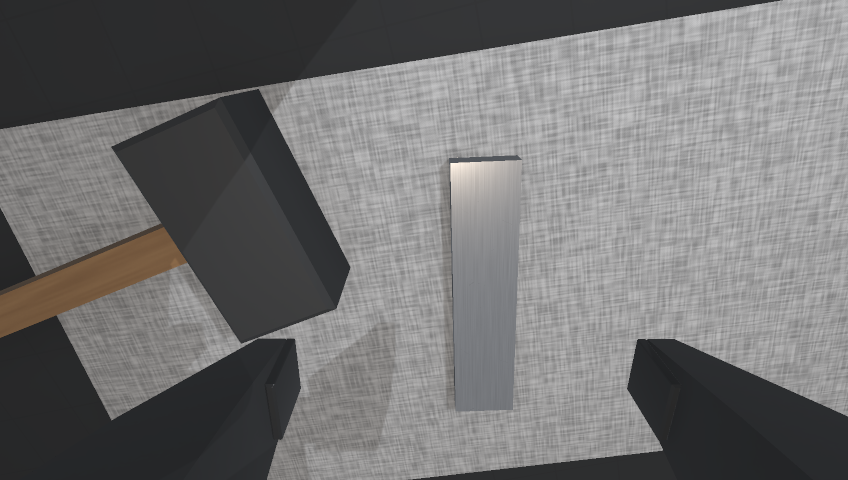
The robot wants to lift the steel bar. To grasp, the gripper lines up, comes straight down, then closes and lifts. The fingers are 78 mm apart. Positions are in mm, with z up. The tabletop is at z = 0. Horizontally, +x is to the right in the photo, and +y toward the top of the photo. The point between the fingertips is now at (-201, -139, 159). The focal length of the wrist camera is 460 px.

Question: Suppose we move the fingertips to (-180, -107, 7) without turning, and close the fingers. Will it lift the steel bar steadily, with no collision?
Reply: No

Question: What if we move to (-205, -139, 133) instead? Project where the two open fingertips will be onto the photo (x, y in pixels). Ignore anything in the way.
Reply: (308, 307) and (580, 307)

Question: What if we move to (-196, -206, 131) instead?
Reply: (354, 472) and (580, 472)

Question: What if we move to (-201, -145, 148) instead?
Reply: (310, 356) and (610, 356)

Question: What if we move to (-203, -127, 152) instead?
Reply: (292, 303) and (621, 303)

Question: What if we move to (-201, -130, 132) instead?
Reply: (319, 275) and (596, 276)

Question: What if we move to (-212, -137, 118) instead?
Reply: (294, 278) and (542, 278)

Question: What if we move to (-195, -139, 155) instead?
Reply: (328, 354) and (651, 354)
